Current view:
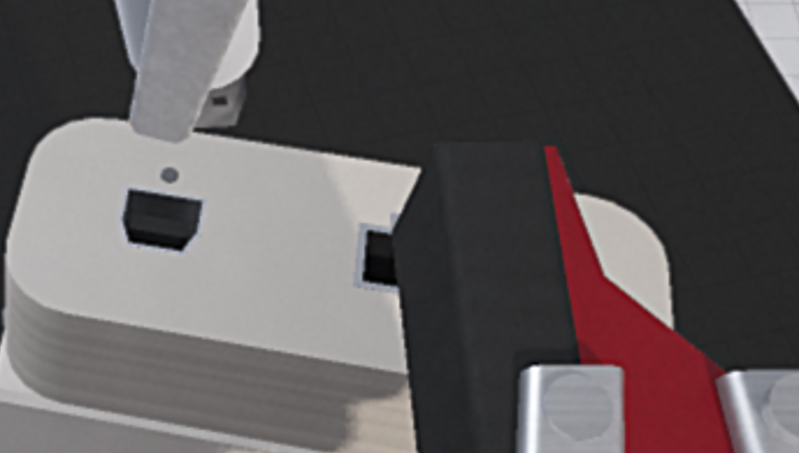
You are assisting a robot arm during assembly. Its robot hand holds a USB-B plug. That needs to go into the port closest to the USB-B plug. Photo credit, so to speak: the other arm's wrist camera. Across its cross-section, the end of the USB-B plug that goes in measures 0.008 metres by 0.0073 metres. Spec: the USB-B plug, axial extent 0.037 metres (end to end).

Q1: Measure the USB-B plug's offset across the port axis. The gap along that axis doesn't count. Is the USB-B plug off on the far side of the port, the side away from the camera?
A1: No
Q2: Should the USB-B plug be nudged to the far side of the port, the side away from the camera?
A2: Yes
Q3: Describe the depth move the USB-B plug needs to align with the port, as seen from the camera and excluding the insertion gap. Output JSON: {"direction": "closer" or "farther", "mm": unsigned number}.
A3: {"direction": "farther", "mm": 8.1}
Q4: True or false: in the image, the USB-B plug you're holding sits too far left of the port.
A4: False
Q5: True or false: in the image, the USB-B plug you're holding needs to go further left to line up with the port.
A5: True
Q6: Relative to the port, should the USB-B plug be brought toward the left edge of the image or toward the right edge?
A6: It should be brought toward the left edge.
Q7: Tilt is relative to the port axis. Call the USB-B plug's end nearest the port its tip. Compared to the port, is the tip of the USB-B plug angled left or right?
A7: Right.
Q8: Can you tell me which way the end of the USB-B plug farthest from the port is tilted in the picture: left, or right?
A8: Left
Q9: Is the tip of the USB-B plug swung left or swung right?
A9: It's swung right.
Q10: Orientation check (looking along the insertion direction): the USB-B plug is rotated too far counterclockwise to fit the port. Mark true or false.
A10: True
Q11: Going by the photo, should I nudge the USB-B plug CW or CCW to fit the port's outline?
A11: Nudge it 10° CW.
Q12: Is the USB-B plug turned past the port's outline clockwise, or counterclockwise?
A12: counterclockwise
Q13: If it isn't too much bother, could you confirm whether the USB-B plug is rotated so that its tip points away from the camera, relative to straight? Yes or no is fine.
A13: Yes
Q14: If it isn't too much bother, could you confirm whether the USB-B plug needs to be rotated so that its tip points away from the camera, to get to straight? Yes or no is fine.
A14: No
